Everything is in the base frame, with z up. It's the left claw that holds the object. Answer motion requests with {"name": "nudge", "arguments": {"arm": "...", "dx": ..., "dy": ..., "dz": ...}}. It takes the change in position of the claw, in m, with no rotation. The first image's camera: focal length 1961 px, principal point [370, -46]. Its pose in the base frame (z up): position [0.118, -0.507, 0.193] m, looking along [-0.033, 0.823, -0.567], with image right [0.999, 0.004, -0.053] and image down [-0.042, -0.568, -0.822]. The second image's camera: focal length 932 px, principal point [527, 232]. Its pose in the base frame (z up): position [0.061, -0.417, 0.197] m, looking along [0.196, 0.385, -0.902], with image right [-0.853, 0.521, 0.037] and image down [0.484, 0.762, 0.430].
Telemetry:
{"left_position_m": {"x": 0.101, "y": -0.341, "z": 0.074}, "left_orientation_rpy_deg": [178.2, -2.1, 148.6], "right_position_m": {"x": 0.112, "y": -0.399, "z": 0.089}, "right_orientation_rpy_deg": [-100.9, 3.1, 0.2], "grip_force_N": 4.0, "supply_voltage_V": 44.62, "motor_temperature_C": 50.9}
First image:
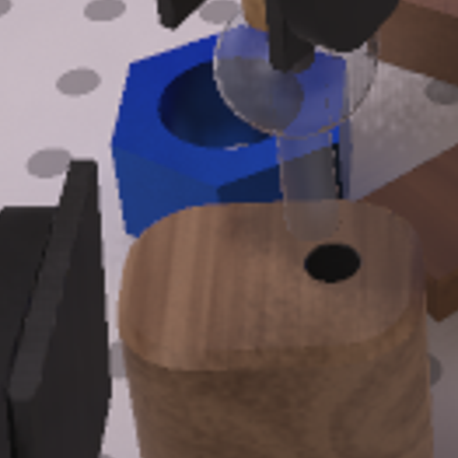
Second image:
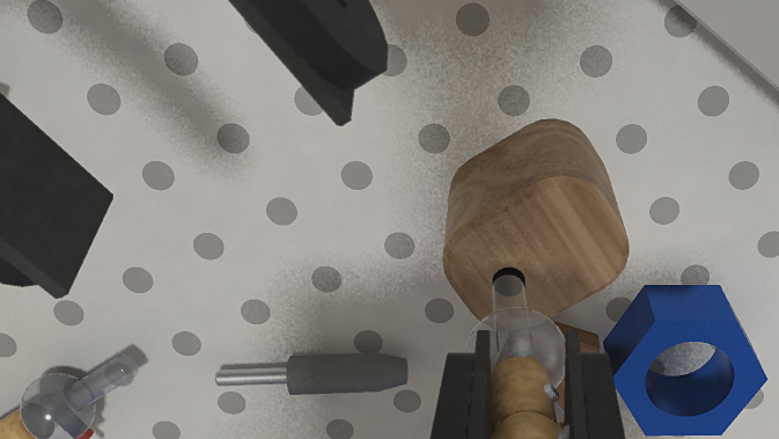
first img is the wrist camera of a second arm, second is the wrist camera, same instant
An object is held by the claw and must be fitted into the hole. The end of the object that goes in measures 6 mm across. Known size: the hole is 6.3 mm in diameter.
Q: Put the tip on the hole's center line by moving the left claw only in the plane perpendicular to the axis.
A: {"name": "nudge", "arguments": {"arm": "left", "dx": 0.002, "dy": 0.003, "dz": 0.000}}
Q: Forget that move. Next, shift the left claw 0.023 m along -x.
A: {"name": "nudge", "arguments": {"arm": "left", "dx": -0.023, "dy": 0.000, "dz": 0.000}}
